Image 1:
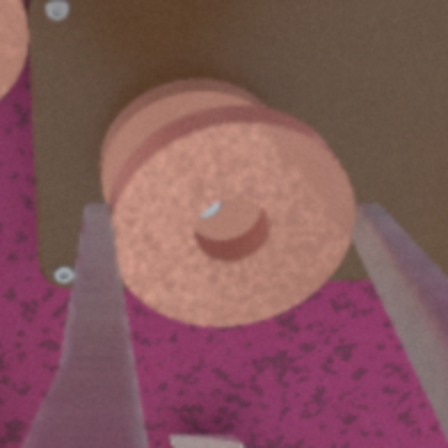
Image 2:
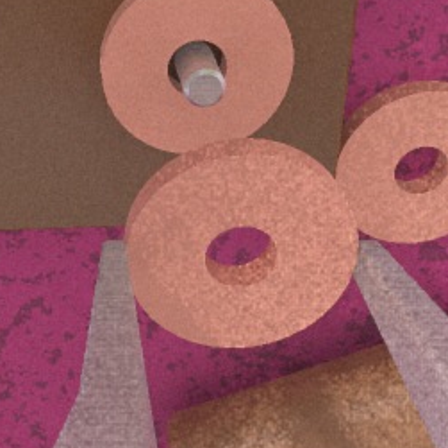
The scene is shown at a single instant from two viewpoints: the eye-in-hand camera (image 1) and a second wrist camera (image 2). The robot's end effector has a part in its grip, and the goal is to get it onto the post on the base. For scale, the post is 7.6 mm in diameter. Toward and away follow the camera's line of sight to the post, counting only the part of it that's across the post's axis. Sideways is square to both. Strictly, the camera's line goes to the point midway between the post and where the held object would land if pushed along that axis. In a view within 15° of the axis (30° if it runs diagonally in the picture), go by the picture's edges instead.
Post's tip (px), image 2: [205, 90]
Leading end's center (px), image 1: [224, 209]
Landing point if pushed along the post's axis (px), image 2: [210, 164]
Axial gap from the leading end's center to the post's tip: 25.5 mm

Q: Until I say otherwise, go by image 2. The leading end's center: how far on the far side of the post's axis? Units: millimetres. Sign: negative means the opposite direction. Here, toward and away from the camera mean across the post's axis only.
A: 15.1
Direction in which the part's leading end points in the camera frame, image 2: [0.03, -0.48, 0.88]
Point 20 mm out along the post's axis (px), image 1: [223, 268]
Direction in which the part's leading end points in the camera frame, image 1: [-0.03, -0.47, 0.88]
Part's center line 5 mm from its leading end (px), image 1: [231, 227]
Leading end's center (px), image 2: [235, 237]
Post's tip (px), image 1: [203, 203]
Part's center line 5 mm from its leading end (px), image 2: [240, 254]

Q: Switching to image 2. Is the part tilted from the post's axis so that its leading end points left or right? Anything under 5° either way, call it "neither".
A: neither
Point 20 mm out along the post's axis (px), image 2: [224, 138]
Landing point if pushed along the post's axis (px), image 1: [198, 131]

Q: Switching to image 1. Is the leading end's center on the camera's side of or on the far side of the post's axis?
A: Camera's side

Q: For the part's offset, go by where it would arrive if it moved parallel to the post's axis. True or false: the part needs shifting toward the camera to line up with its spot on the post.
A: False
